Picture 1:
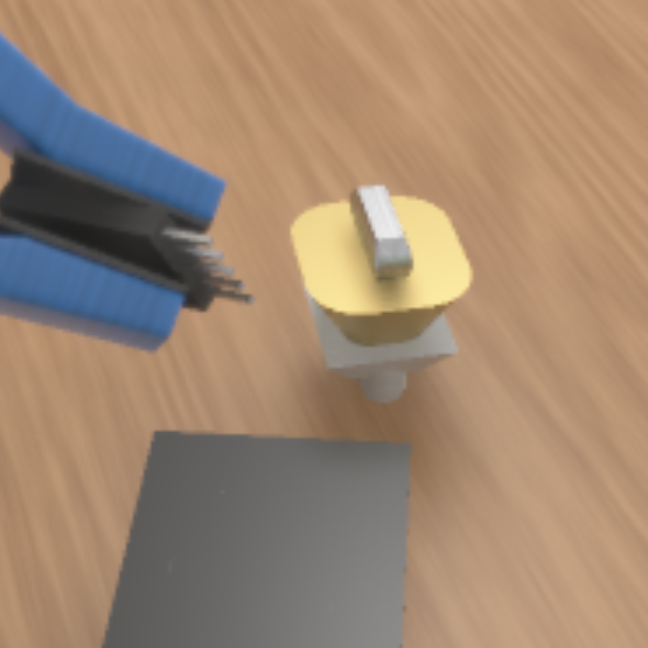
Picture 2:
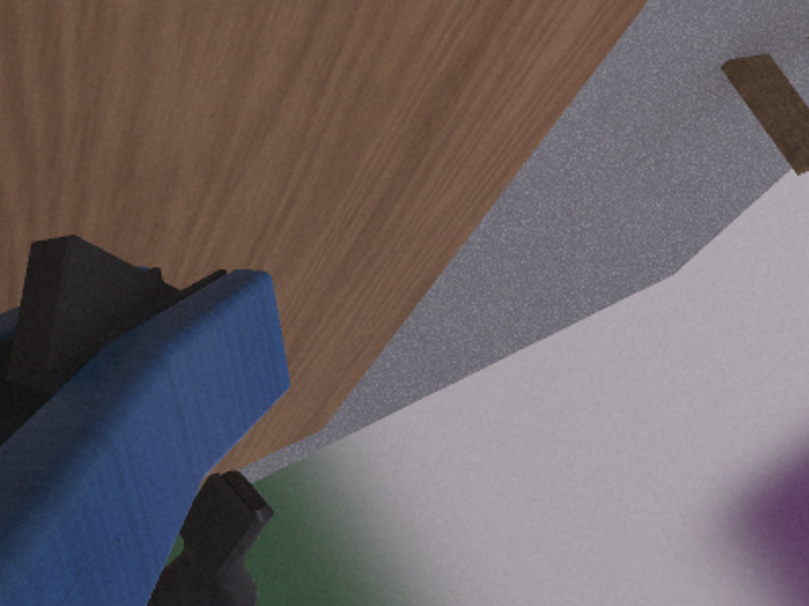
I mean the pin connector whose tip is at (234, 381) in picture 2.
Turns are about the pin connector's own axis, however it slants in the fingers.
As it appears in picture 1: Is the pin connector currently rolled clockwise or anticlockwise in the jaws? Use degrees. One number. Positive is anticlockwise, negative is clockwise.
-16
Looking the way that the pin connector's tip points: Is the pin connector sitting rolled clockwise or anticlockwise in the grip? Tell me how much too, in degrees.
16 degrees anticlockwise
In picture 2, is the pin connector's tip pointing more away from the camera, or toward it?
away
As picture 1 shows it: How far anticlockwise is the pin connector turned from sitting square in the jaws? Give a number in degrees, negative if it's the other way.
-16
